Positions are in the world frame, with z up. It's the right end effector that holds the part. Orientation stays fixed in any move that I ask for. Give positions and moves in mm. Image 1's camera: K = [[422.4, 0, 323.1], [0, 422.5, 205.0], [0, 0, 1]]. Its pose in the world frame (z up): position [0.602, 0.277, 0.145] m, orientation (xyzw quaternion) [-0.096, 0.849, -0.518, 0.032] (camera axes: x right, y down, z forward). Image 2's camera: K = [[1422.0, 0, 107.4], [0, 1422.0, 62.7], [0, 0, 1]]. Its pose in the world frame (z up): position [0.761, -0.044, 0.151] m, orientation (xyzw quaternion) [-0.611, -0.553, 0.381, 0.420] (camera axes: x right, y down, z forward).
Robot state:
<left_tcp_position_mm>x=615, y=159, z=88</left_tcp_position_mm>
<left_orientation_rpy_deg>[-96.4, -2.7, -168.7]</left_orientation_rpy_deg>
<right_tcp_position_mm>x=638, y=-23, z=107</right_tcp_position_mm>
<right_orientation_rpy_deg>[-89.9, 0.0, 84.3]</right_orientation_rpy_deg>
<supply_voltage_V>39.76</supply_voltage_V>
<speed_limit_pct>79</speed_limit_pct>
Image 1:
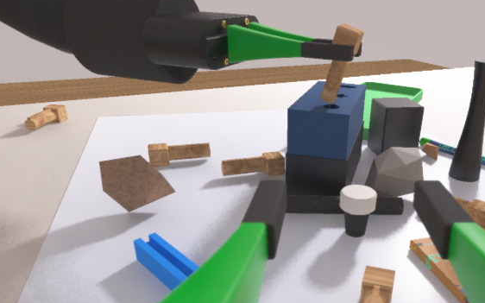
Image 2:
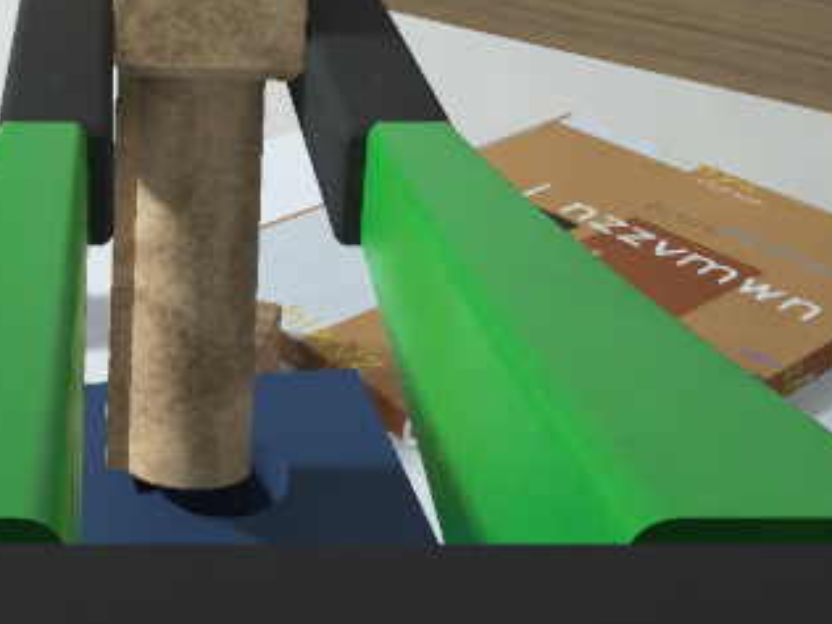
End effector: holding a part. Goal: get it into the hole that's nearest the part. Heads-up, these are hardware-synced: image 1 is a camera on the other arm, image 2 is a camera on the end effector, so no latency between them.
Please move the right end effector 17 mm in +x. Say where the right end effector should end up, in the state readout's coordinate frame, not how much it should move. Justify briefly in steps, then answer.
Now at x=638, y=-23, z=107
Move by x=17, y=0, z=0
x: 638 + 17 = 655
y: -23 + 0 = -23
z: 107 + 0 = 107
Final answer: x=655, y=-23, z=107
